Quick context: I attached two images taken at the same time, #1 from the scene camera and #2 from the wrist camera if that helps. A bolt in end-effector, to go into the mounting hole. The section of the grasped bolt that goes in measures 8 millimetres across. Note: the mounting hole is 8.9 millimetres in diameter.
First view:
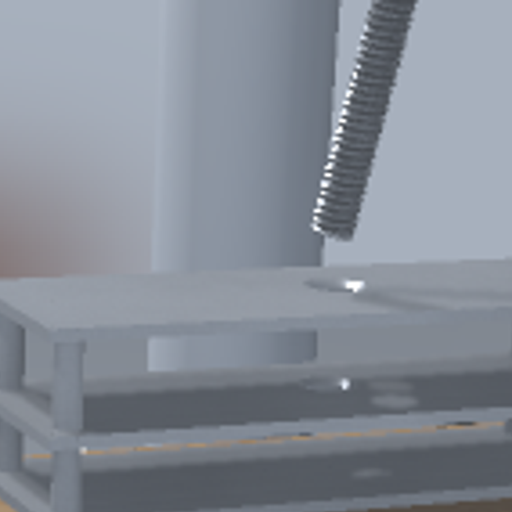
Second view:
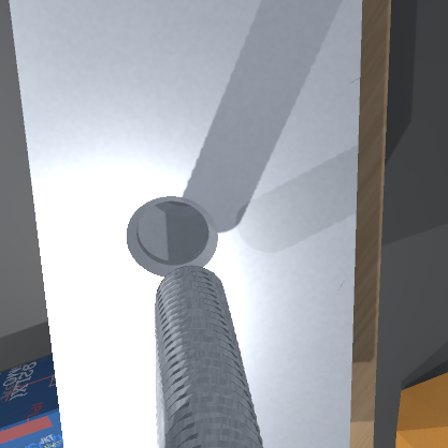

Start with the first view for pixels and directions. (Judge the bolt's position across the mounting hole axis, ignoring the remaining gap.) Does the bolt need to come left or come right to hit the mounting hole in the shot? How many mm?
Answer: Right, 1.2 mm

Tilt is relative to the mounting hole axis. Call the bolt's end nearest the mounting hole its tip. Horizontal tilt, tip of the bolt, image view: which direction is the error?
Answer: Left

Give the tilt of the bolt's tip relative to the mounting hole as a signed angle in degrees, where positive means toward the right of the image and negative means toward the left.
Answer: -11.7°

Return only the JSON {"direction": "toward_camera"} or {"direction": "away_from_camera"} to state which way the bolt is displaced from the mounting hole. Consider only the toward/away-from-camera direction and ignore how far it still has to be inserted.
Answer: {"direction": "toward_camera"}

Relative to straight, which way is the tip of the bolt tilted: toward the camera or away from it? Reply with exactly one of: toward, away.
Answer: away

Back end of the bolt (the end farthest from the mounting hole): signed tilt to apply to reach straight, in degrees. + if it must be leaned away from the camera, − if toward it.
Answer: 1.9°

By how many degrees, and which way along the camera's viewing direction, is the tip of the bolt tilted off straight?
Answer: 1.9° away from the camera
